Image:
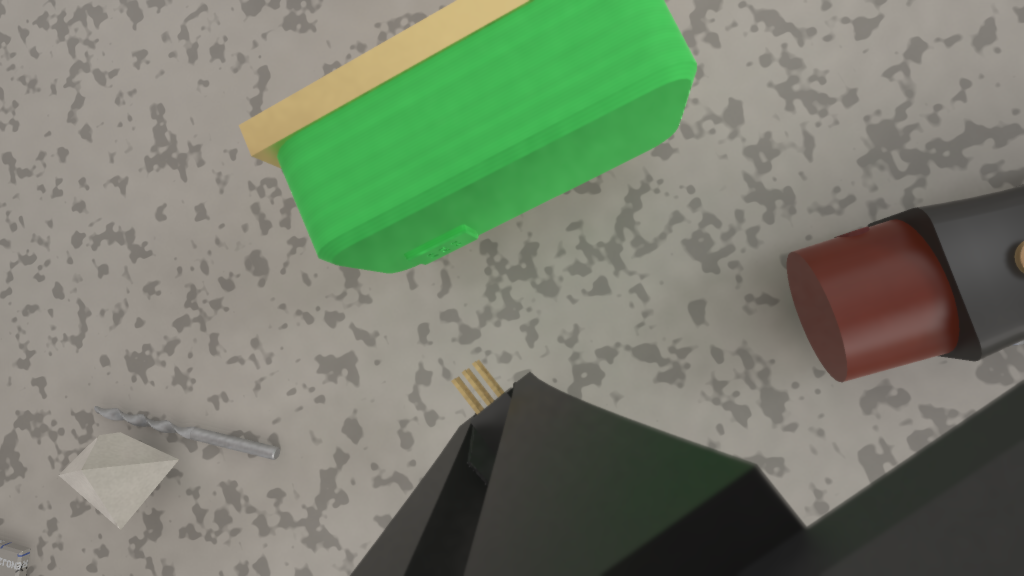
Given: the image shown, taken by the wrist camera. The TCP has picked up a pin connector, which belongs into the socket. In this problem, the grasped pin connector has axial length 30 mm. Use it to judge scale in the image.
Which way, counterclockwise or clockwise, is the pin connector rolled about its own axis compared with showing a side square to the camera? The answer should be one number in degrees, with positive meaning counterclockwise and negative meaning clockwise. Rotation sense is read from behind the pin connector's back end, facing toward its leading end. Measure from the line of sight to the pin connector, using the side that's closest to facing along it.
16
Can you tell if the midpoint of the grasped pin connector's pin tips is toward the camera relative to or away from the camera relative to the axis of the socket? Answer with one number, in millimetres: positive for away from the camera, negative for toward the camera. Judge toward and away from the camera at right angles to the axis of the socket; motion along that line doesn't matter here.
1.3
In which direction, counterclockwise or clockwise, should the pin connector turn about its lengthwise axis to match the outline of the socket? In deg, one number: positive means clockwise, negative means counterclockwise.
0
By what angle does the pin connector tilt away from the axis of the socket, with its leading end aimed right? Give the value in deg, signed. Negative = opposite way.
-14
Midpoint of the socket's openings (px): (444, 249)
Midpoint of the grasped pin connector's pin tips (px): (465, 370)
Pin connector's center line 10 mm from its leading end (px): (498, 412)
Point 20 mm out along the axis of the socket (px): (487, 346)
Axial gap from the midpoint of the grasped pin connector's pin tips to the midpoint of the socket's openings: 22.3 mm
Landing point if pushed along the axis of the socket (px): (418, 262)
